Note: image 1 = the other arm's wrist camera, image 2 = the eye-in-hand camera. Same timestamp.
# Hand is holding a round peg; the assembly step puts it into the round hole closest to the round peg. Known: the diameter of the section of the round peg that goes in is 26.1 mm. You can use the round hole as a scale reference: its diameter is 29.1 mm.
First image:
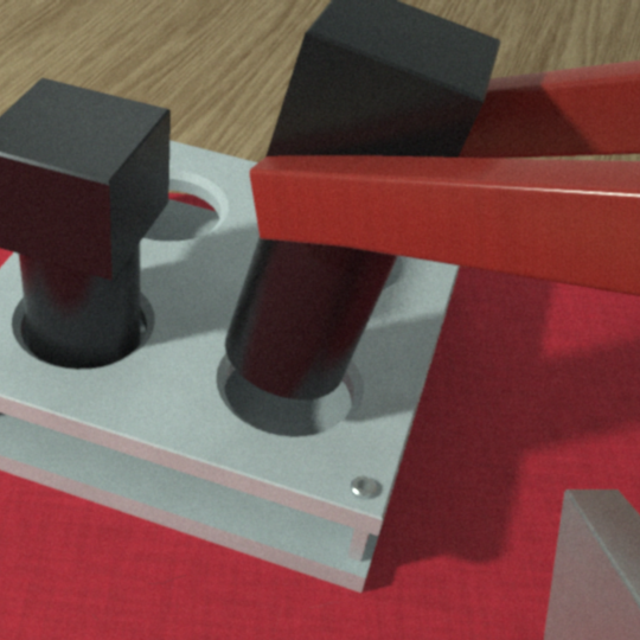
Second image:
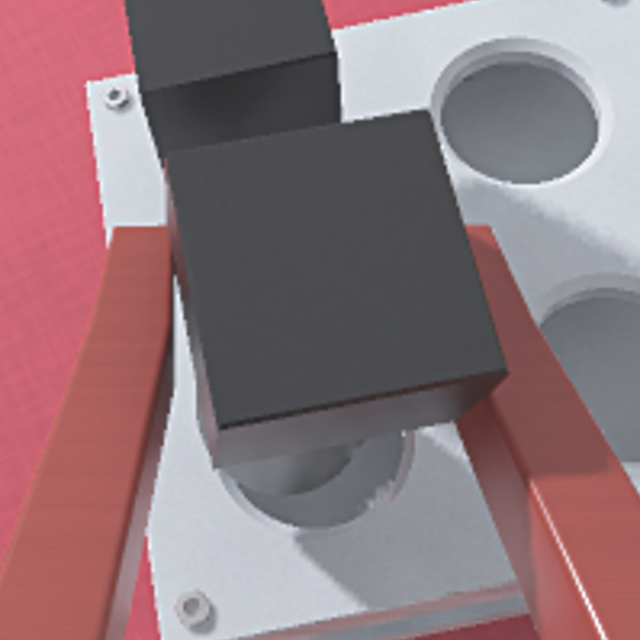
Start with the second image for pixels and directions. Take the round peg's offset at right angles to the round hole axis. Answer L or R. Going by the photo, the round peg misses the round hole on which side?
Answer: L
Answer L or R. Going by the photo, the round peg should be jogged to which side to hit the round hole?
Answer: R
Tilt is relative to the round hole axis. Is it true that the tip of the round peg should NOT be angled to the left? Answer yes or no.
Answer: yes
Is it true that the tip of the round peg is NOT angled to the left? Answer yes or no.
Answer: no
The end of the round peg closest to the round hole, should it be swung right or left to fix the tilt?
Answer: It should be swung right.
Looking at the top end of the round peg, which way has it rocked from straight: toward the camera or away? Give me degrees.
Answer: Toward the camera, 9°
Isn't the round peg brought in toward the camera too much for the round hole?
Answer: No
